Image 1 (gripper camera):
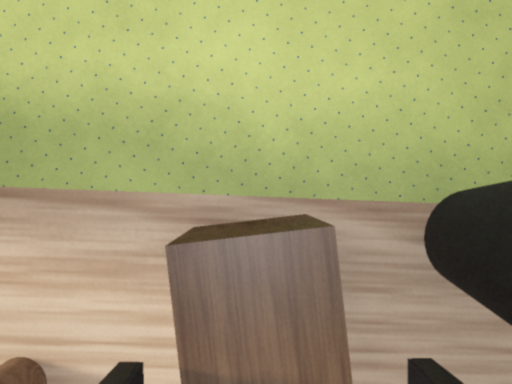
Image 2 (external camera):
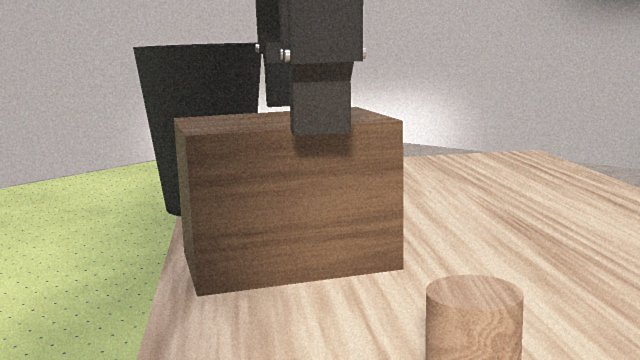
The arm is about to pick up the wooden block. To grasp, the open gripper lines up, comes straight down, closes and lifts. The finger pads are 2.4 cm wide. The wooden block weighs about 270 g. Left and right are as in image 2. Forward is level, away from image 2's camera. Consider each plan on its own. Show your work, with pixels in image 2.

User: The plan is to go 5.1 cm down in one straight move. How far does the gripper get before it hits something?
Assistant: Path of the gripper's tip: (301, 116) to (305, 217)
Height above the table: 7.2 cm to 2.1 cm
Nothing is in the way.
Answer: All the way

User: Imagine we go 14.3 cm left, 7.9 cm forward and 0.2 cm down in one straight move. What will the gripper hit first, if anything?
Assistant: Path of the gripper's tip: (301, 116) to (69, 111)
Height above the table: 7.2 cm to 7.0 cm
After 1.6 cm, a finger hits the cup at (236, 44).
Answer: The cup

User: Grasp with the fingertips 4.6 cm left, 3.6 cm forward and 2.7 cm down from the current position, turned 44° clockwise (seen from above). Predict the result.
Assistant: Open fingertips: (152, 176) and (276, 145)
Their height above the table: 4.5 cm
Way in: clear.
The fingers overlap it by 2.6 cm from their tips.
They only catch its edge, so the first finger pushes it aside.
Answer: A finger catches its edge, and pushes it aside.

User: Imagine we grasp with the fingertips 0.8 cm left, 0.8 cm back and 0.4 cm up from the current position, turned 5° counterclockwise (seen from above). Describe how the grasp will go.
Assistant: Open fingertips: (265, 100) and (310, 123)
Their height above the table: 7.6 cm
Way in: clear.
Between the pads: nothing. They close 0.5 cm short of it.
Answer: The fingers miss it, and close on air.

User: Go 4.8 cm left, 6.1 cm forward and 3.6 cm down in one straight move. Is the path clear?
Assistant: Path of the gripper's tip: (301, 116) to (224, 167)
Height above the table: 7.2 cm to 3.6 cm
After 1.6 cm, a finger hits the wooden block at (271, 129).
Answer: No.

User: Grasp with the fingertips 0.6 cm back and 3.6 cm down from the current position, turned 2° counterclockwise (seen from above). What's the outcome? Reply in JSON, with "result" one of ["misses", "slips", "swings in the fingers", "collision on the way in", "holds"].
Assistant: Open fingertips: (289, 171) and (326, 216)
Their height above the table: 3.6 cm
Way in: clear.
The fingers overlap it by 3.6 cm from their tips.
Width at the pads: 6.5 cm
Once gripped, the pads press on it head-on.
Weight: about 270 g
Center of mass: (285, 191), 0.9 cm horizontally from the middle of where it's gripped
The pads can hold that.
Answer: {"result": "holds"}

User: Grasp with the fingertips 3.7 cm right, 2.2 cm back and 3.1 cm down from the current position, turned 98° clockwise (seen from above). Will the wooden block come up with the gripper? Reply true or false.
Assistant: Open fingertips: (274, 189) and (486, 181)
Their height above the table: 4.1 cm
Way in: a finger hits the wooden block at (269, 129).
Answer: false

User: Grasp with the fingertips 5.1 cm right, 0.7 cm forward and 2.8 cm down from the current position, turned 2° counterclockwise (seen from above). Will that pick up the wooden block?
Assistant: Open fingertips: (376, 150) and (439, 188)
Their height above the table: 4.4 cm
Way in: clear.
The fingers overlap it by 2.8 cm from their tips.
They meet a corner or a slope.
That's too steep for friction to hold.
Answer: No
